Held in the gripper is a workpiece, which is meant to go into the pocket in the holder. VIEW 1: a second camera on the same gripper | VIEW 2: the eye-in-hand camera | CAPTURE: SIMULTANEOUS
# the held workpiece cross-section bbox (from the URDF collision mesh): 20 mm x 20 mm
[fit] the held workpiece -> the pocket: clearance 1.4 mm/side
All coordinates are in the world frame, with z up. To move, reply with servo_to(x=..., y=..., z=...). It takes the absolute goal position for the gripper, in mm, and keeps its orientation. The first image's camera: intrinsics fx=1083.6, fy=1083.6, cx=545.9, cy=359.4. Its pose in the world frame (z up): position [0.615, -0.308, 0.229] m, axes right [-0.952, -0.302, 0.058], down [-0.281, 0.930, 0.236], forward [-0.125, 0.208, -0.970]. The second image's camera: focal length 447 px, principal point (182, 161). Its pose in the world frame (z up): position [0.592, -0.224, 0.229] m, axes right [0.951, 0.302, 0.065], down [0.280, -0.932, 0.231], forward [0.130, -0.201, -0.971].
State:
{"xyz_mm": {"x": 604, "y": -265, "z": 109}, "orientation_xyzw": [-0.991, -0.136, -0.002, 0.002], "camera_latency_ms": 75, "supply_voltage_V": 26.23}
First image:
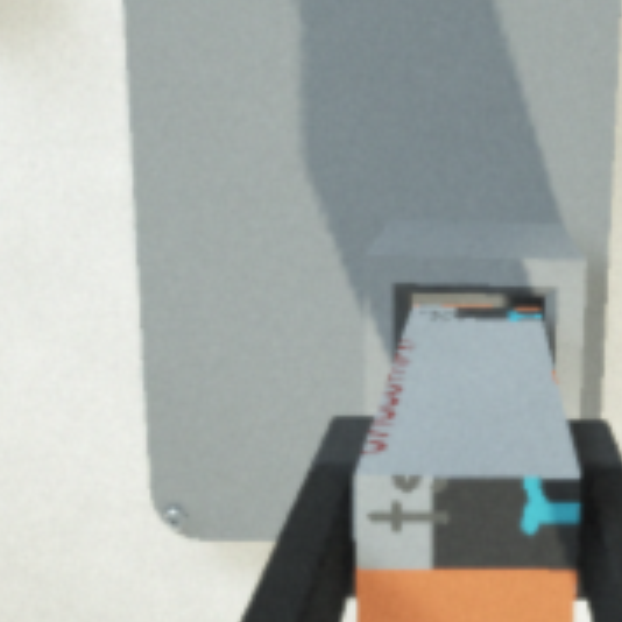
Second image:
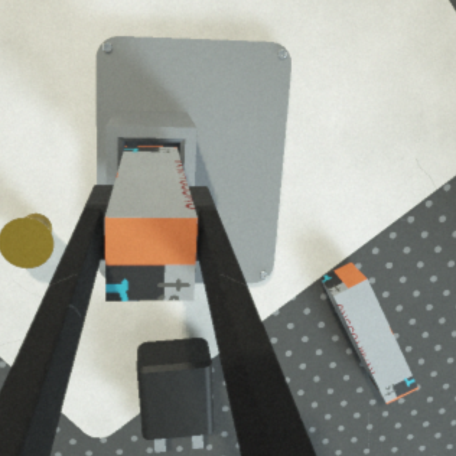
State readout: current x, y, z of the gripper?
{"x": 604, "y": -265, "z": 109}
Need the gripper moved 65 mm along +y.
servo_to(x=604, y=-200, z=109)
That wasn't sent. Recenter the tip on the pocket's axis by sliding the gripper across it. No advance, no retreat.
servo_to(x=604, y=-265, z=109)
